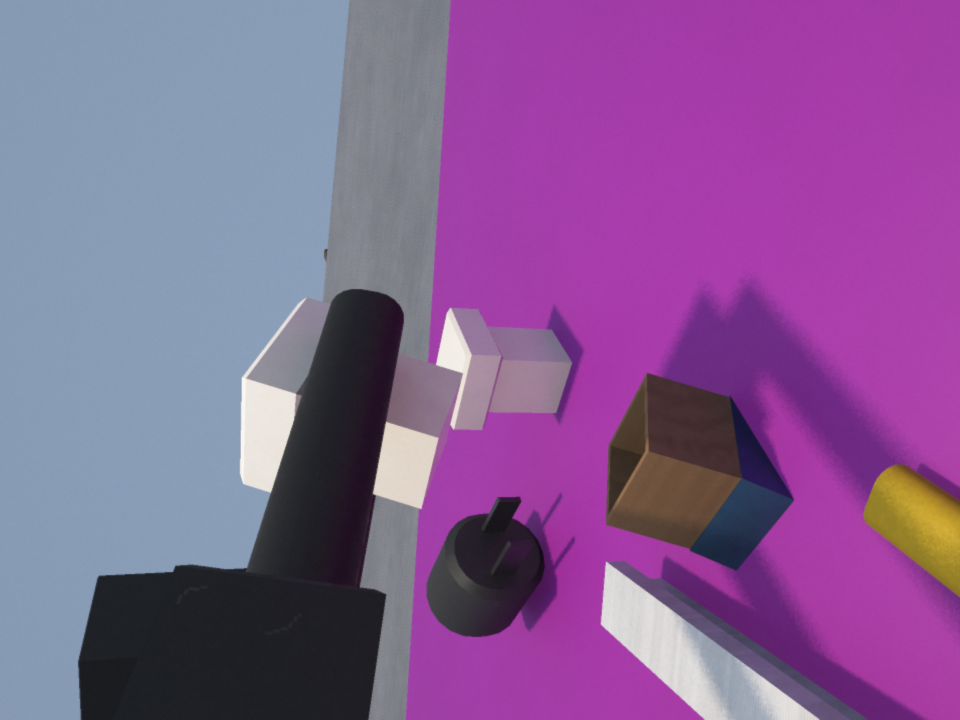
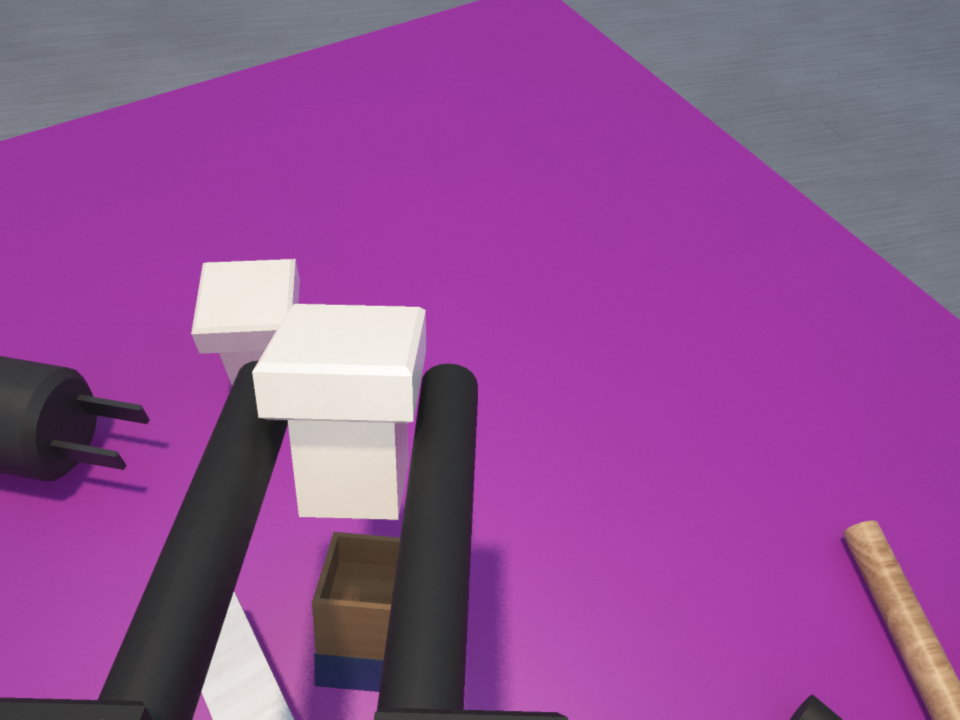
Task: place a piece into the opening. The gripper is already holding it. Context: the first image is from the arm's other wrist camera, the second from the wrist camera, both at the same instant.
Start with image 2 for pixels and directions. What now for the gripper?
Swing the piece's tail end 4.4° to the near side, pivoting on its tip. Move the piece 2.1 mm right and 10.3 mm to the far side. Then guide it straight in.
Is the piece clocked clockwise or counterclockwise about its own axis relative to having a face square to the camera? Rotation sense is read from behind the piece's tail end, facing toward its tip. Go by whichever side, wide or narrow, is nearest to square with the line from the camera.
clockwise
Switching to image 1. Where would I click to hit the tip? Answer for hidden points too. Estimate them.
(442, 440)
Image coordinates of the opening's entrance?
(626, 448)
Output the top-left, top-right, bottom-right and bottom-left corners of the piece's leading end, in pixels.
(463, 373), (446, 442), (421, 508), (438, 438)
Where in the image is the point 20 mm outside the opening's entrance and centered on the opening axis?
(517, 416)
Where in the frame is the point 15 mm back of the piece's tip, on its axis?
(355, 413)
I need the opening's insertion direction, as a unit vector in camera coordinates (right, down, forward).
[0.96, 0.28, 0.04]
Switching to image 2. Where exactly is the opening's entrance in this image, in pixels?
(370, 569)
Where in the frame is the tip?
(356, 487)
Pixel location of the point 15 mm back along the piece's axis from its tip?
(351, 414)
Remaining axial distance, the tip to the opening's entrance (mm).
31.6 mm
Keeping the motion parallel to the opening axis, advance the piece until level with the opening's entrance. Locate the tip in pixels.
(360, 610)
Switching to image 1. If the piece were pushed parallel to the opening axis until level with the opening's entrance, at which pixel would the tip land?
(626, 493)
